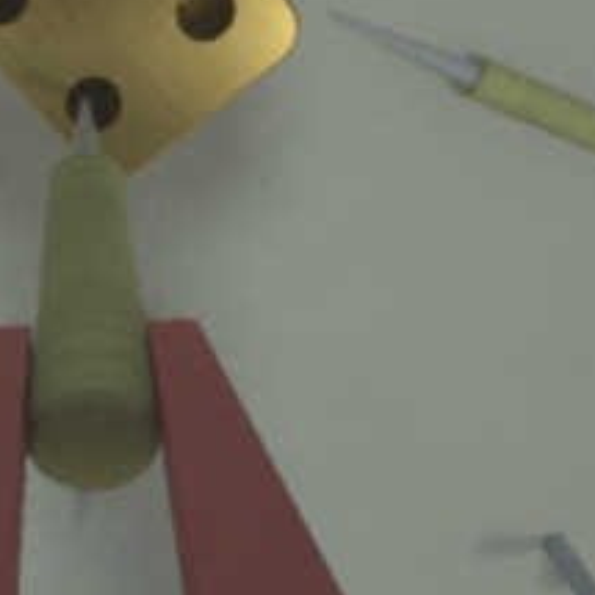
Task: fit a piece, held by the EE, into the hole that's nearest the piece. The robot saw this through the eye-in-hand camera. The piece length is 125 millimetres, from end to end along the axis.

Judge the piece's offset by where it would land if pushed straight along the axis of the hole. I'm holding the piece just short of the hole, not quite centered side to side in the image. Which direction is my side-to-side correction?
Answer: Rightward.
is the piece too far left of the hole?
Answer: yes
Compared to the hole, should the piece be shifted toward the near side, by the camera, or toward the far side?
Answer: Toward the far side, 1.7 mm.
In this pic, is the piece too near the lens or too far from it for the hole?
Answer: Too near
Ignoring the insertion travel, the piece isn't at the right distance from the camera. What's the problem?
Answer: It's too close to the camera.
